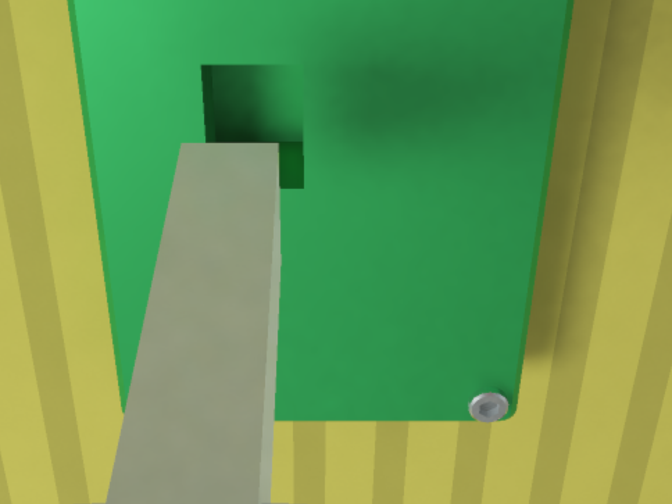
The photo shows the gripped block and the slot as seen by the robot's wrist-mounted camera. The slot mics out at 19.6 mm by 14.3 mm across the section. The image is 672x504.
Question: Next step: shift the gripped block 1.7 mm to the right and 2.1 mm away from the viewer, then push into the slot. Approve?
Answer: Yes. It's already straight, so go ahead.
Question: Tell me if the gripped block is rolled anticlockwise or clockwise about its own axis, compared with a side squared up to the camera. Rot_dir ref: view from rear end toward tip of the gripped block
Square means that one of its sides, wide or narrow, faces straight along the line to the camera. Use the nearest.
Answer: anticlockwise
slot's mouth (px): [254, 128]
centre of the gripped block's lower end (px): [233, 204]
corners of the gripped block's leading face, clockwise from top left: [181, 142], [278, 142], [281, 261], [190, 261]
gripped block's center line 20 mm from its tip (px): [222, 294]
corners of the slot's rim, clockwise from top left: [200, 64], [303, 64], [303, 188], [208, 188]
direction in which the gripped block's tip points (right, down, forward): [0.00, -0.59, 0.81]
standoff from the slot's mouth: 25.8 mm
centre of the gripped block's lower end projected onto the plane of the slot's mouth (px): [243, 113]
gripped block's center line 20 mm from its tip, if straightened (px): [222, 294]
